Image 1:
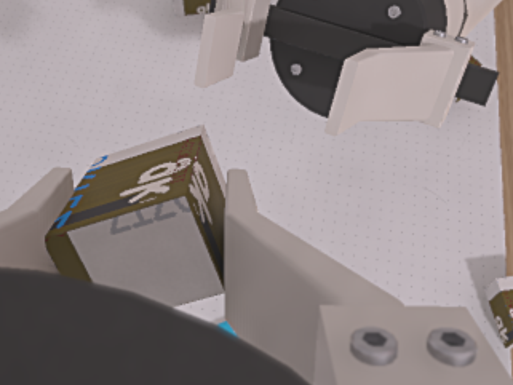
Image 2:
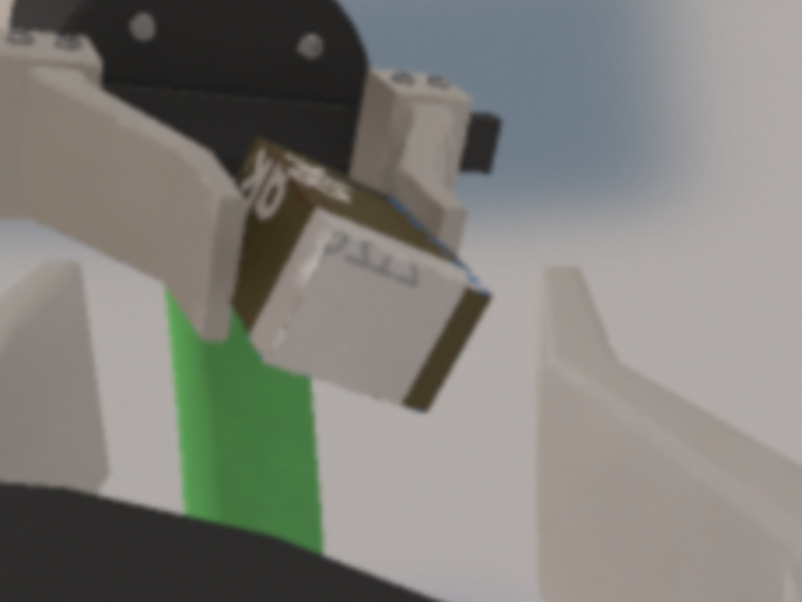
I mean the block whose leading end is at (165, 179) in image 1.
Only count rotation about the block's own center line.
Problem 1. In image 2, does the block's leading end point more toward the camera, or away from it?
toward

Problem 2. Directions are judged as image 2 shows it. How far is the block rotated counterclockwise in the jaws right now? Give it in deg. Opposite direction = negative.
-19.1
